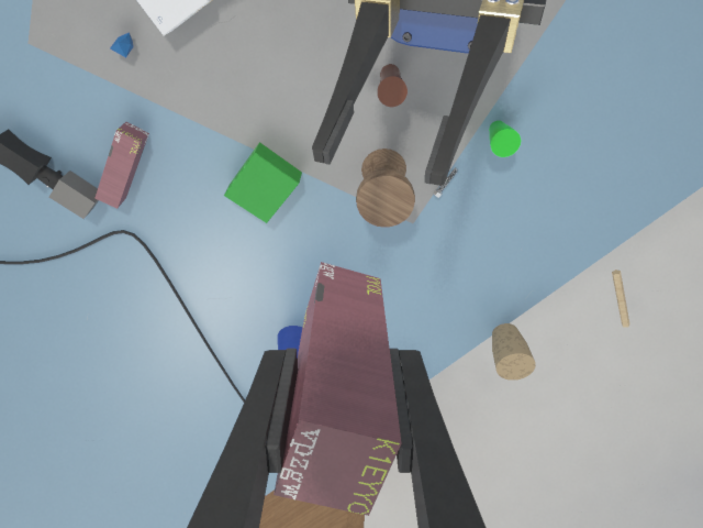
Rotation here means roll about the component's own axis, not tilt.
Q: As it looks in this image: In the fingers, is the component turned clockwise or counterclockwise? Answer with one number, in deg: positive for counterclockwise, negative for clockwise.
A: -17
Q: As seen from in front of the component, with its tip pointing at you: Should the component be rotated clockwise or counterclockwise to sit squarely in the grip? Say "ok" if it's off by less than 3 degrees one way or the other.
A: Clockwise
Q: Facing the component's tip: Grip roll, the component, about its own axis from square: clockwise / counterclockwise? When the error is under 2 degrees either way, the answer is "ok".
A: Counterclockwise
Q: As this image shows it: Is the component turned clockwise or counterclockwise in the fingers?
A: Clockwise
